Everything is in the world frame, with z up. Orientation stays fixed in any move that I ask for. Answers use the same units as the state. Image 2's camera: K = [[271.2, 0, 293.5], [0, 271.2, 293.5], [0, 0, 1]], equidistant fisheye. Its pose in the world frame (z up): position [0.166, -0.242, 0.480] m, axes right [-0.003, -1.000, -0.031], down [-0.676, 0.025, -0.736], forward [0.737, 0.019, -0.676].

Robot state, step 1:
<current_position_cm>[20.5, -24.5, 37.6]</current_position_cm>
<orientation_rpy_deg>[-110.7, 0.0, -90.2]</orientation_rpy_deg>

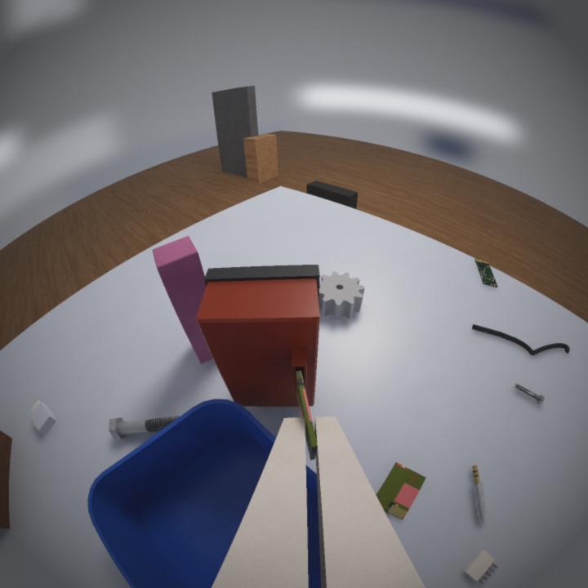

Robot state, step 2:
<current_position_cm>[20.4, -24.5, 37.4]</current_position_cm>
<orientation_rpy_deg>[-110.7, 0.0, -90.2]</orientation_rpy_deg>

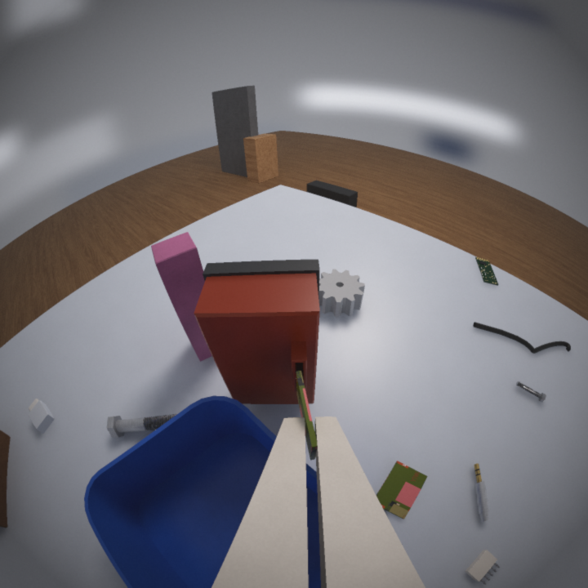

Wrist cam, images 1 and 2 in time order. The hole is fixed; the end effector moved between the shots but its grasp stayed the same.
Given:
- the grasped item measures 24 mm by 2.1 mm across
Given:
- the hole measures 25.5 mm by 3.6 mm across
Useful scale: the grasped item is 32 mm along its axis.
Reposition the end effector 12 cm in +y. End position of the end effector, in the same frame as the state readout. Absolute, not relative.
[20.4, -12.5, 37.4]
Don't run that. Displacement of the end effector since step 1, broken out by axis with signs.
[-0.1, 0.0, -0.2]
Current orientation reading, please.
[-110.7, 0.0, -90.2]
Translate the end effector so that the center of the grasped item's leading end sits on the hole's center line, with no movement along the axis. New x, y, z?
[20.4, -24.5, 37.4]
